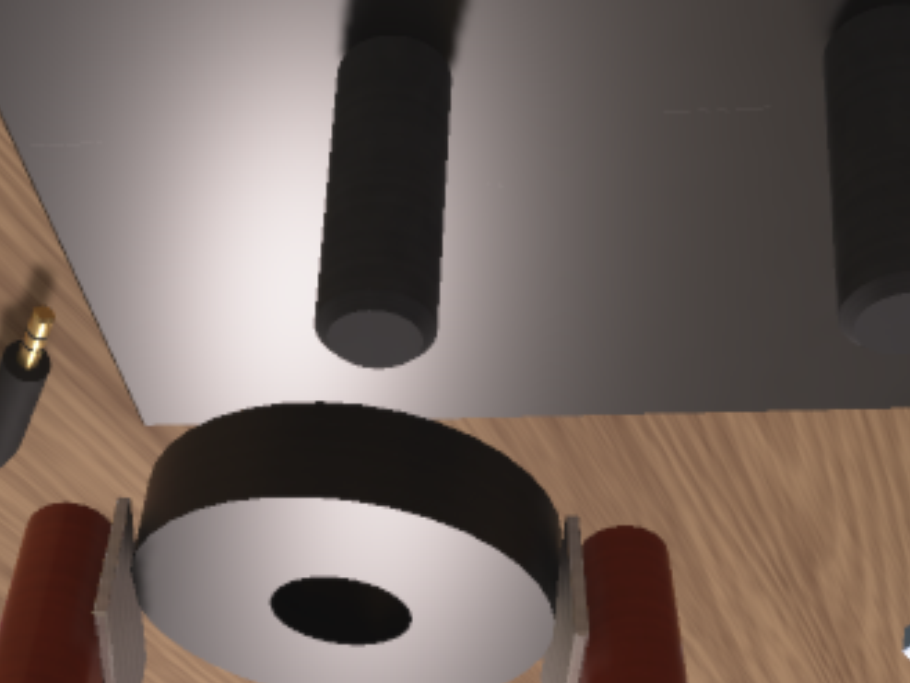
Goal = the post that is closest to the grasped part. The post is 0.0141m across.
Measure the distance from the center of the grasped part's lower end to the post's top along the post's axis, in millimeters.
23.6 mm
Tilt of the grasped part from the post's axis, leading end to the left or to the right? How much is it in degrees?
right, 3.5°
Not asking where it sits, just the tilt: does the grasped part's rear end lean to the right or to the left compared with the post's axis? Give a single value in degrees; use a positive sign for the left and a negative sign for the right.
3.5
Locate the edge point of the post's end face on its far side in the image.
(372, 368)
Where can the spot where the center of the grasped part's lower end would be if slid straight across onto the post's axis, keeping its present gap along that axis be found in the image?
(361, 521)
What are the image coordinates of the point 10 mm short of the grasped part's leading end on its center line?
(341, 604)
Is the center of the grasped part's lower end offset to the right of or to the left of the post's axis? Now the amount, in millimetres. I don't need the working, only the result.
left, 0.8 mm
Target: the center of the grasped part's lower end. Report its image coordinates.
(353, 522)
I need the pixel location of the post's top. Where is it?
(374, 340)
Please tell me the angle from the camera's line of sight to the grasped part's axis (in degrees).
59.4°
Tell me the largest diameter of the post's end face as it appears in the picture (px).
96 px
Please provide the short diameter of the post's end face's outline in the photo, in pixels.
58 px
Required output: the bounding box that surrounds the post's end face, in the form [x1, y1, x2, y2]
[326, 310, 422, 368]
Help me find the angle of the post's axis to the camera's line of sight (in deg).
54.1°
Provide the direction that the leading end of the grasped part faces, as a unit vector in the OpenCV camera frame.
[0.13, -0.91, 0.40]
